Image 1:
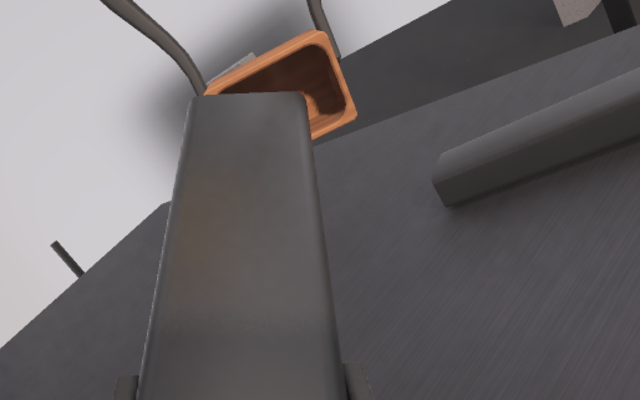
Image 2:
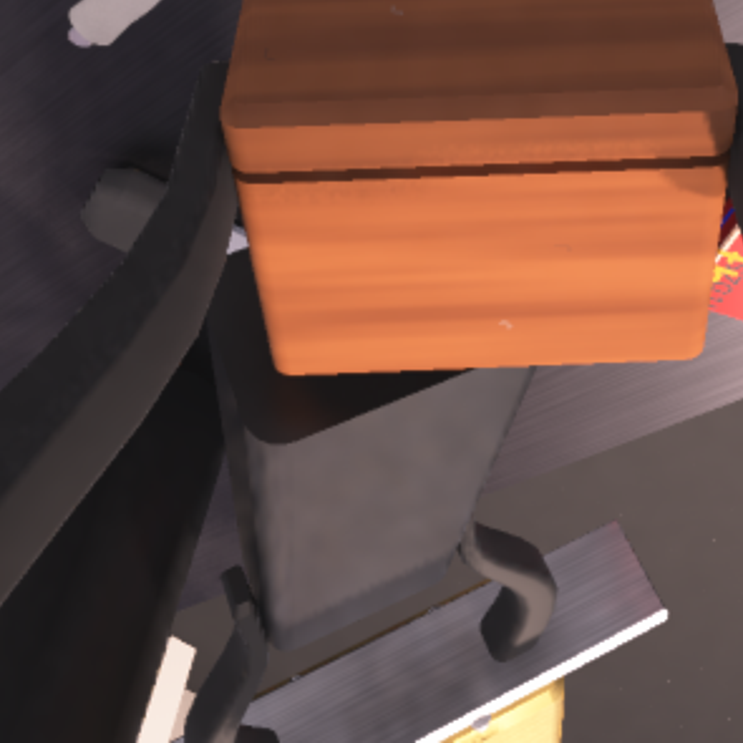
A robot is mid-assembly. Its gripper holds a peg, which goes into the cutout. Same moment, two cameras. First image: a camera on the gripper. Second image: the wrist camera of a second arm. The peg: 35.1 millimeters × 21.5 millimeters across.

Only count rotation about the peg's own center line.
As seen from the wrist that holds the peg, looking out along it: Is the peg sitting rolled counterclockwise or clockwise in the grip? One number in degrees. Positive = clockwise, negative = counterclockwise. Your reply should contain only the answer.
-1
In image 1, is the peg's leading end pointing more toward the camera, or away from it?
away
